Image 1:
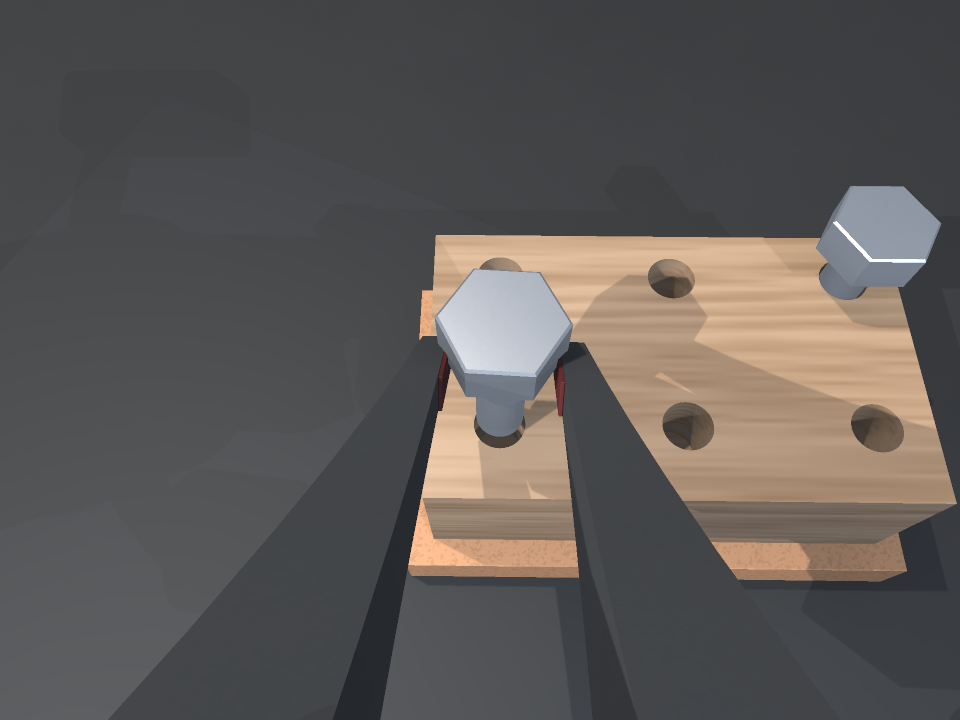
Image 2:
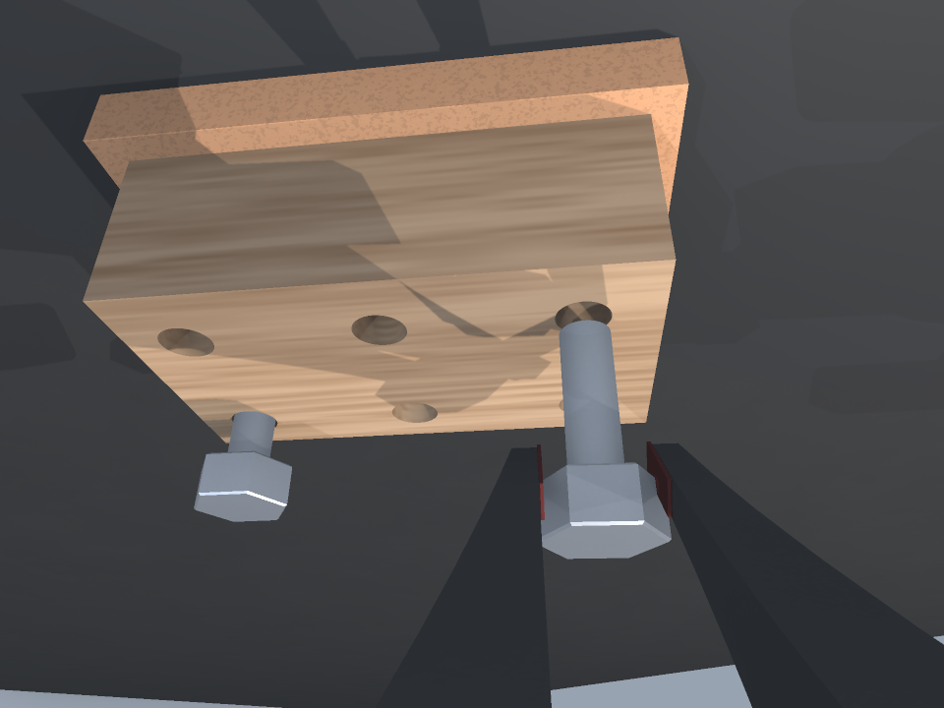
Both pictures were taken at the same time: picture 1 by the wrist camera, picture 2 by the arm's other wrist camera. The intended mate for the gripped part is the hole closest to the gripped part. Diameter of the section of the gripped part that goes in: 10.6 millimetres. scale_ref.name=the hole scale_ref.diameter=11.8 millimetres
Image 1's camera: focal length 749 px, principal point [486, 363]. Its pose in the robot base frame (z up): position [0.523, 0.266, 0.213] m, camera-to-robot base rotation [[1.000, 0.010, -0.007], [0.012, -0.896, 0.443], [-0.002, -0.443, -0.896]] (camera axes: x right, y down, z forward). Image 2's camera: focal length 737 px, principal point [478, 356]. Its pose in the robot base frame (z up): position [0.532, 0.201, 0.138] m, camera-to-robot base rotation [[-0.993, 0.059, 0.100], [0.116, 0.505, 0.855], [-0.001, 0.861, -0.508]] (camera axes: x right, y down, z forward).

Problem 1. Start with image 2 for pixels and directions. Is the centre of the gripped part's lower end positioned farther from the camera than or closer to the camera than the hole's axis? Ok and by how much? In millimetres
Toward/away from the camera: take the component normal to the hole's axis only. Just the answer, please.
Farther, 0.8 mm

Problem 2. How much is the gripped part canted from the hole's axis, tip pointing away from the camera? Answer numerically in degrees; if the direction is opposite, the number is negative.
0

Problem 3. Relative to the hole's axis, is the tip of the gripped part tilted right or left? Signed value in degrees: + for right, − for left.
0
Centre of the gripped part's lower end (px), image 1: [499, 414]
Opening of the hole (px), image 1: [499, 423]
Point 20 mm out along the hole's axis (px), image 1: [501, 387]
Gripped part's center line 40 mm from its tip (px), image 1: [503, 328]
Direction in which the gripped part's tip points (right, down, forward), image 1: [0.00, 0.44, 0.90]
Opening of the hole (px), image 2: [583, 317]
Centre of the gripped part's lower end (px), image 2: [584, 334]
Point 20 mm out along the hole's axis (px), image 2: [590, 404]
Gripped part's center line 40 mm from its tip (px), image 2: [600, 524]
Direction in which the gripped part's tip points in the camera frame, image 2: [0.00, -0.86, 0.51]
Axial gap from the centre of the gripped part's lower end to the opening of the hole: 3.6 mm
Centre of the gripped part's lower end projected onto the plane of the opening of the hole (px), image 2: [583, 319]
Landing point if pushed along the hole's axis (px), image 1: [499, 420]
